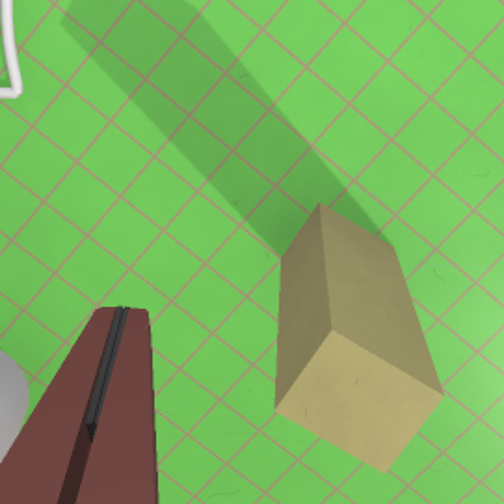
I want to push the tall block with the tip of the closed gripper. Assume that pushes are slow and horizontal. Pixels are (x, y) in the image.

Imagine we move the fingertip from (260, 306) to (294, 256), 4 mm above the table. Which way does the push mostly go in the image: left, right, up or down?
up

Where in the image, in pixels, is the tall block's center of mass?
(345, 312)

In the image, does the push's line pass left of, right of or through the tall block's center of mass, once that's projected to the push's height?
Left of it

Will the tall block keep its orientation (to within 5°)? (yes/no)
no
